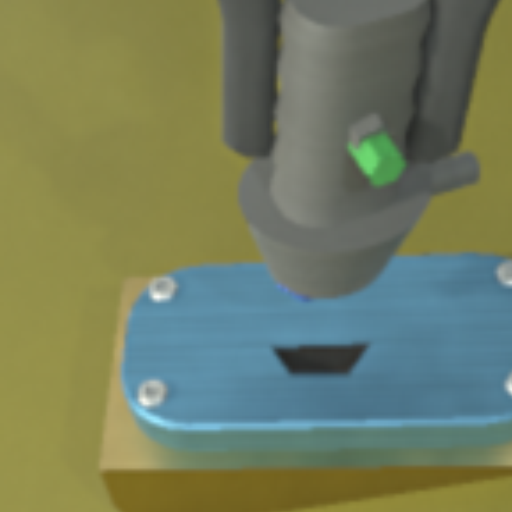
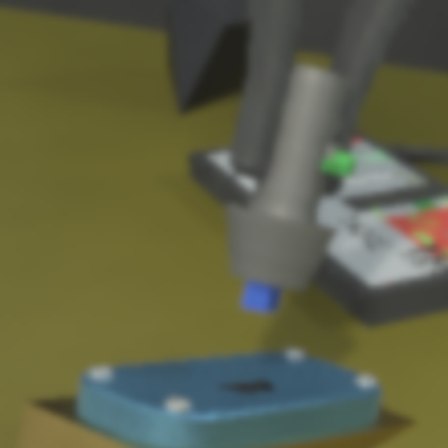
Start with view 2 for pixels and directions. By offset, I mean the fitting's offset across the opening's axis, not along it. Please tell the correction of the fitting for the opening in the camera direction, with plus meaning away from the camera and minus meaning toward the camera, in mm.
-2 mm
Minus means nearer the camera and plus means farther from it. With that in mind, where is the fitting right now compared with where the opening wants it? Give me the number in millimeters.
+2 mm
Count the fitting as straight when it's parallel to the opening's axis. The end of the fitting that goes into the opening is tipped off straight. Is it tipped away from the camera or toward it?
toward
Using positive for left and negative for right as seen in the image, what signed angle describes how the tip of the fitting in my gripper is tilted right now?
3°
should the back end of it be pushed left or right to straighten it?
left
